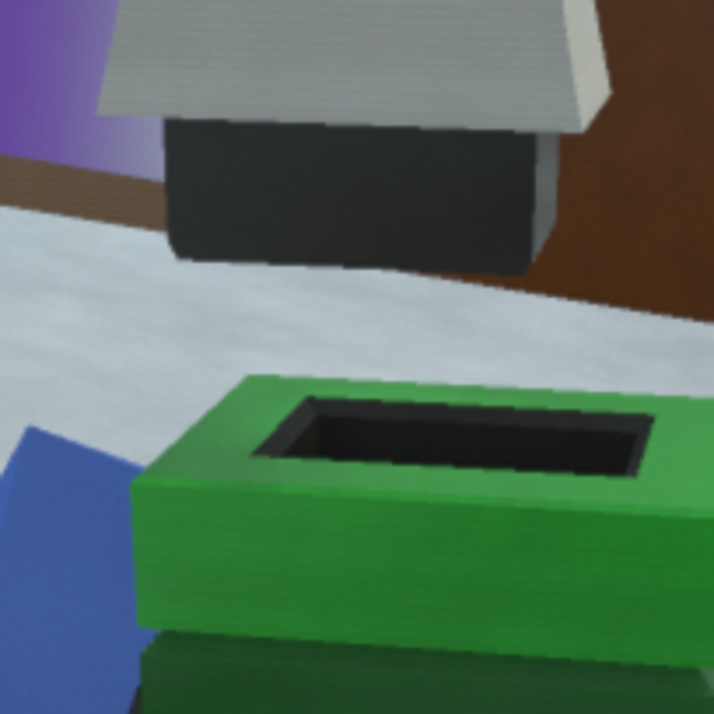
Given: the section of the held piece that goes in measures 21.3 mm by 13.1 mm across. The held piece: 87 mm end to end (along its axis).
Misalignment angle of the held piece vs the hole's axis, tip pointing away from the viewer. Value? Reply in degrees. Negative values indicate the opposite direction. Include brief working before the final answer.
If it were straight, the held piece would be seen about 80° from end-on
It's seen about 80° from end-on
Its back end leans 80 - 80 = 0°
Answer: 0
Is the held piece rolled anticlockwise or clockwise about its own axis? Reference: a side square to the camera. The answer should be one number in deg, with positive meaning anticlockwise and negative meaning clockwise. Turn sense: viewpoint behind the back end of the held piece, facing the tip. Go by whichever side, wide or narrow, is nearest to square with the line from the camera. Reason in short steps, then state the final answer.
Across its tip, its midline runs from (205, 242) to (535, 257)
Square to the camera, that would run from (200, 248) to (535, 252)
So it's rolled about 10° clockwise
Answer: -10
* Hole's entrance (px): (460, 434)
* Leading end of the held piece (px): (368, 250)
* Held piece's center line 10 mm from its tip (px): (368, 74)
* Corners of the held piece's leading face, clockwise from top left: (178, 261), (229, 226), (545, 239), (523, 276)
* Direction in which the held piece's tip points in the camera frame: [-0.02, 0.90, 0.44]
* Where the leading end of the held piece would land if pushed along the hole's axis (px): (369, 436)
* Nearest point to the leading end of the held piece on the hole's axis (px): (463, 248)
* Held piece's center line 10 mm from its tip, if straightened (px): (367, 74)
